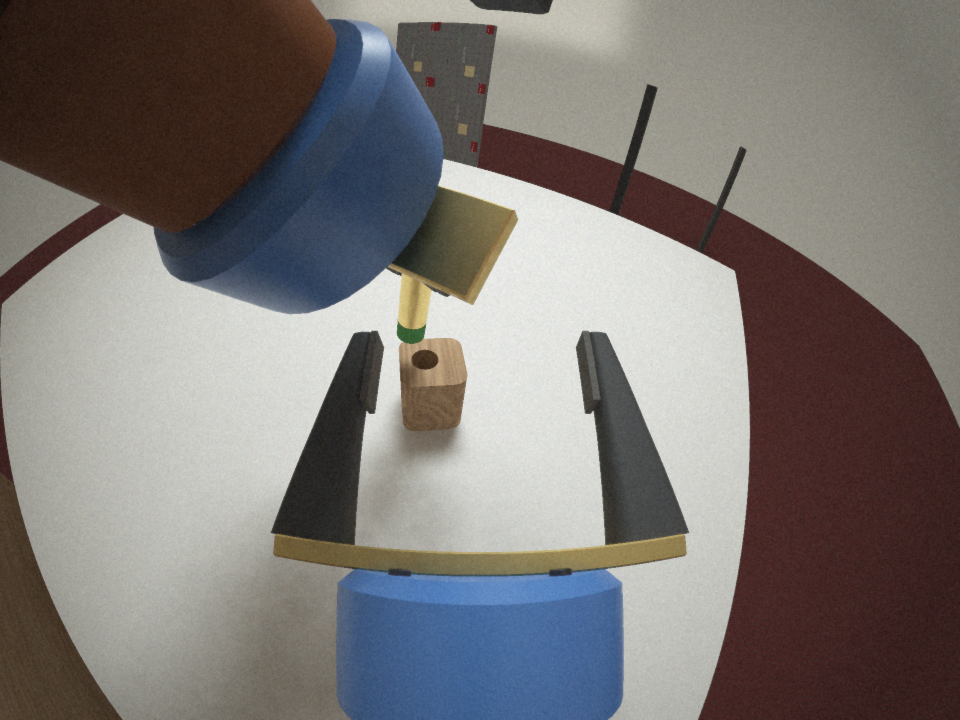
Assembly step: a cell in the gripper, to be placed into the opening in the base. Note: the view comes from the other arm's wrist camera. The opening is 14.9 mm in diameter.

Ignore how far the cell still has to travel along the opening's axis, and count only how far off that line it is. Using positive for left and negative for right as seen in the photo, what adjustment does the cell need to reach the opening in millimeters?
-8 mm
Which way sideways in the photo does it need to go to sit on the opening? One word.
right
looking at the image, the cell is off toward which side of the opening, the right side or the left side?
the left side
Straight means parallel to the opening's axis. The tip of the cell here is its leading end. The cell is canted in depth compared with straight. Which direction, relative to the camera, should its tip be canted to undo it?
Toward the camera
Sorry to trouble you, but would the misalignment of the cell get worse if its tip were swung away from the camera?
Yes
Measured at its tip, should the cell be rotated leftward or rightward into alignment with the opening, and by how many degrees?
Rightward, 5.0°
